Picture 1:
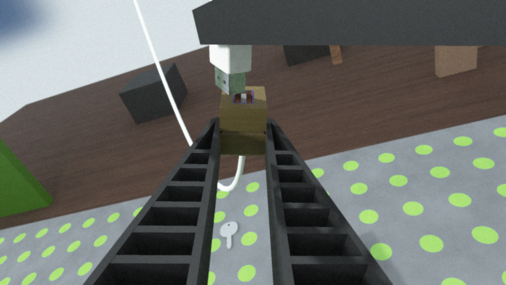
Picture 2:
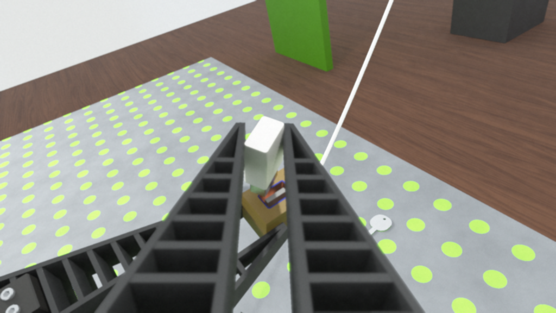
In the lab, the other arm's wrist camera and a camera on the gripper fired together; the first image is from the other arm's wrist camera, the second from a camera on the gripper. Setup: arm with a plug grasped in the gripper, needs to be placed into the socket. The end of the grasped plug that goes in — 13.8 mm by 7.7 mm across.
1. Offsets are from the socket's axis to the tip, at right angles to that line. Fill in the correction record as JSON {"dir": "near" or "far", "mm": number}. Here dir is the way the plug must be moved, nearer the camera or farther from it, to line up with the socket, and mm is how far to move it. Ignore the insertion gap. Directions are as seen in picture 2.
{"dir": "near", "mm": 3.0}
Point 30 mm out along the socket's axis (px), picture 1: x=244, y=25

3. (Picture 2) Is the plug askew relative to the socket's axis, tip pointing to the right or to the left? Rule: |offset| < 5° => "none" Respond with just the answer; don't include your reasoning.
none
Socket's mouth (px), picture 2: x=275, y=194
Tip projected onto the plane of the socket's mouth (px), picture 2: x=264, y=188
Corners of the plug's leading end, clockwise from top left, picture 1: x=215, y=84, x=231, y=82, x=245, y=92, x=228, y=95
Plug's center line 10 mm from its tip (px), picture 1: x=229, y=65

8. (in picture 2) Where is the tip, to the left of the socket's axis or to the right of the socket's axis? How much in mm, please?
5.6 mm left

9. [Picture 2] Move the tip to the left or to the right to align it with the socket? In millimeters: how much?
5.6 mm right
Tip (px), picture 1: x=229, y=88
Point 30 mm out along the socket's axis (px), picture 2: x=278, y=153
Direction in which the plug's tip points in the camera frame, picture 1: [-0.03, 0.86, 0.51]
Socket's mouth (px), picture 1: x=243, y=96

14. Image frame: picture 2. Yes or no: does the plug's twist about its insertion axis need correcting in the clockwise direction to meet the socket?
Yes

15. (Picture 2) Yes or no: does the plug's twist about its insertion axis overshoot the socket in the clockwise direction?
No
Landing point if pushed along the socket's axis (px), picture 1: x=230, y=98
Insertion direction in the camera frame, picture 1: [-0.03, 0.86, 0.51]

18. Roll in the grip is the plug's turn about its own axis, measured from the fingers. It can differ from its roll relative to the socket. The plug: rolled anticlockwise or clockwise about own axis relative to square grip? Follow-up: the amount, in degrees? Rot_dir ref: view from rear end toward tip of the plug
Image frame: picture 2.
25° clockwise
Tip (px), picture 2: x=264, y=183

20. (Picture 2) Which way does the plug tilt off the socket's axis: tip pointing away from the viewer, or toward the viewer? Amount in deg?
0°

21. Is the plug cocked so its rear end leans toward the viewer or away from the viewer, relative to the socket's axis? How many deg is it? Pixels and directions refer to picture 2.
0°
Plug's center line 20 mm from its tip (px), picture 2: x=264, y=156
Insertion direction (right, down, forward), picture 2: [-0.04, 0.62, 0.78]

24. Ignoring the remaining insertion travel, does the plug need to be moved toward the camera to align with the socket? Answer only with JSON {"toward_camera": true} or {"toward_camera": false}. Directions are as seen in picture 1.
{"toward_camera": false}

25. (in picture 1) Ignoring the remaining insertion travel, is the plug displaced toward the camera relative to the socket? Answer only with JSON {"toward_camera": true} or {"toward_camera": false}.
{"toward_camera": true}
